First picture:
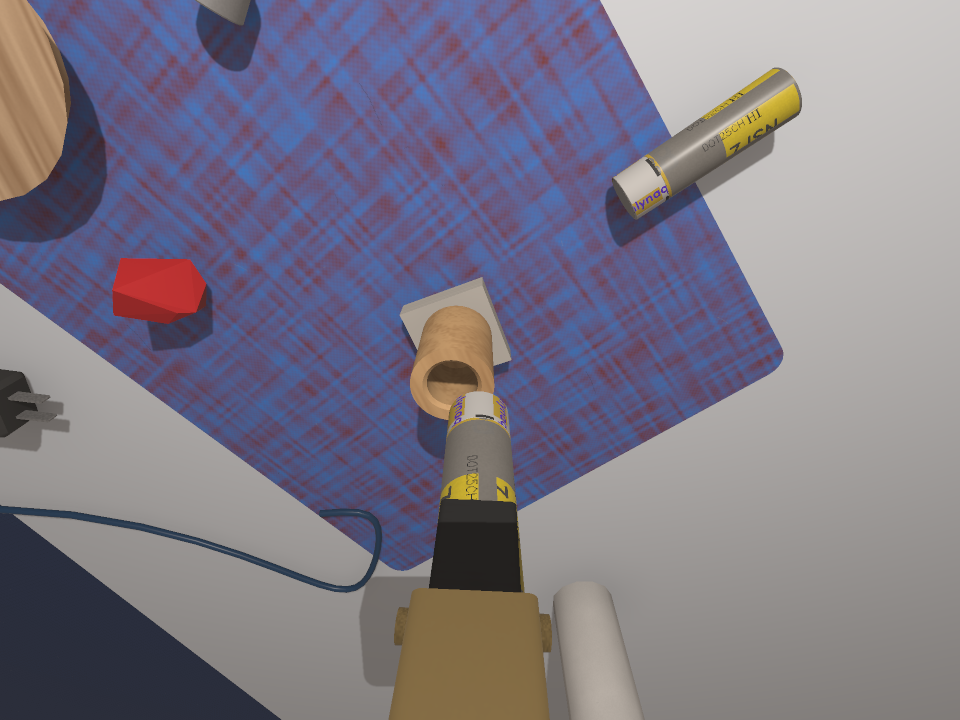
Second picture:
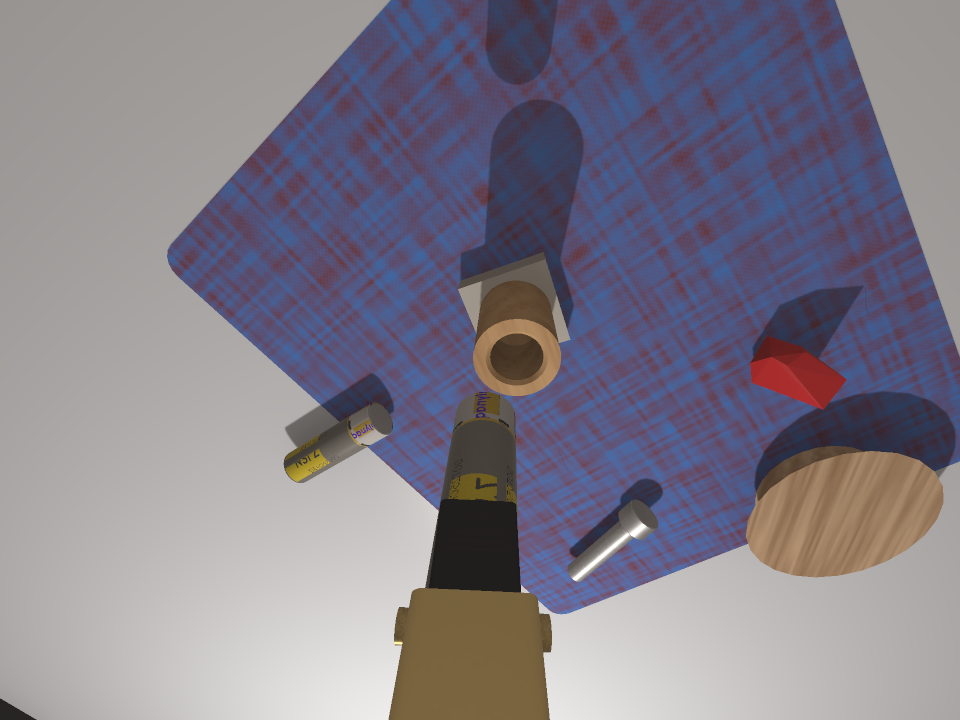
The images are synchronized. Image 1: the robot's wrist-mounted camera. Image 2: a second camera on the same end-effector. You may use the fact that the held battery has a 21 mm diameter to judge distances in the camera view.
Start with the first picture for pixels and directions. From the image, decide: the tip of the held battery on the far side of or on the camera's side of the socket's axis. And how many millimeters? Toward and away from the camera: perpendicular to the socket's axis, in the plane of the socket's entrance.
Camera's side, 7.5 mm
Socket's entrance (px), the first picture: (452, 386)
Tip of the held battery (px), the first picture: (478, 415)
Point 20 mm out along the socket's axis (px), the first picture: (449, 414)
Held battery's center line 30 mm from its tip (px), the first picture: (478, 476)
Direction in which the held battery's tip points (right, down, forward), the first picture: [0.00, -0.49, 0.87]
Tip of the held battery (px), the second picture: (485, 416)
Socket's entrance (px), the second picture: (516, 359)
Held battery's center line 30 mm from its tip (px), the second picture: (480, 476)
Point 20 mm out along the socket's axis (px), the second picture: (517, 385)
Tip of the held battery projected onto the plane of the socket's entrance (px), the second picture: (488, 373)
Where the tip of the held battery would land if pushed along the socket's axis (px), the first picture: (478, 372)
